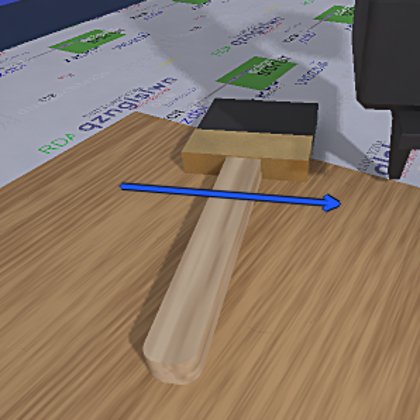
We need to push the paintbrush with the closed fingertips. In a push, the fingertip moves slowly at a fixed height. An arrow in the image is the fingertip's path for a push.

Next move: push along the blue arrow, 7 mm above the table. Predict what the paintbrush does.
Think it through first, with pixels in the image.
The push goes from (122, 186) to (337, 203).
In the image, it goes mostly right.
The center of mass is at (244, 166).
The push's line passes below the center of mass.
Pushing right, below the center of mass, turns it counterclockwise.
Answer: It slides, and turns counterclockwise by about 40° (seen from above).
